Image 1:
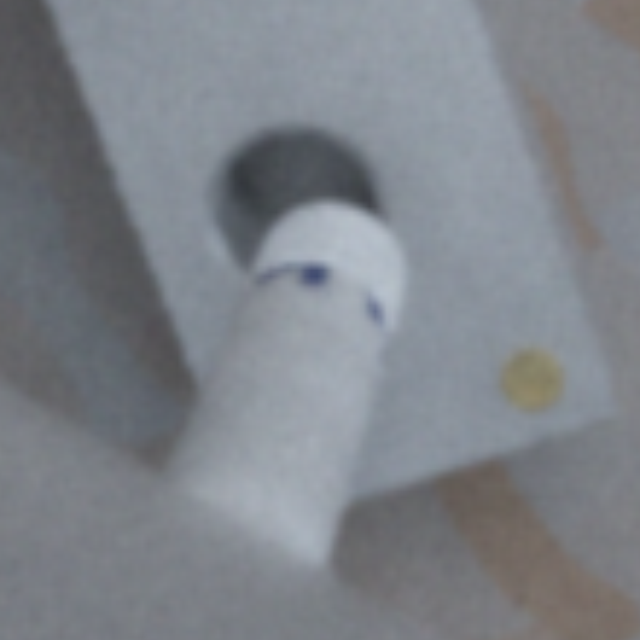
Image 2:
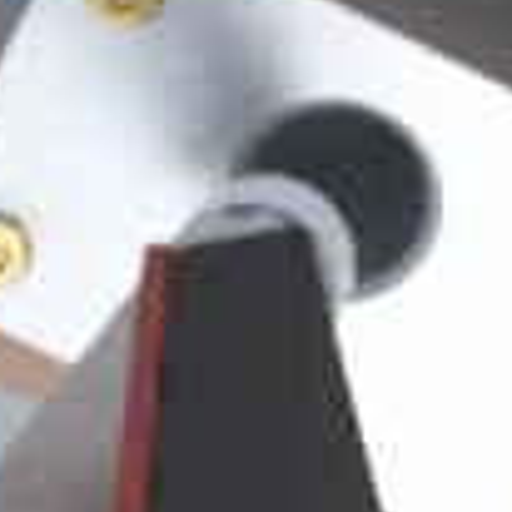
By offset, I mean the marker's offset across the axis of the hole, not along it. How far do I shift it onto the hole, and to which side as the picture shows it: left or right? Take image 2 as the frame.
3.8 mm to the right
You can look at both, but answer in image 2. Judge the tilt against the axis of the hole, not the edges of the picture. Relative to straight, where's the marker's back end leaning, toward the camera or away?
It's leaning toward the camera.
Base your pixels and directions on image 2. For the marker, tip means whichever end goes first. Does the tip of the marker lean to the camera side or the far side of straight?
It leans to the far side, by 10°.
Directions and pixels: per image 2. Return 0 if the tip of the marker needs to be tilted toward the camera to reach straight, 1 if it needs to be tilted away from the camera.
0
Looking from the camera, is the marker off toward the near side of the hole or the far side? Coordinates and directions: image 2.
Far side
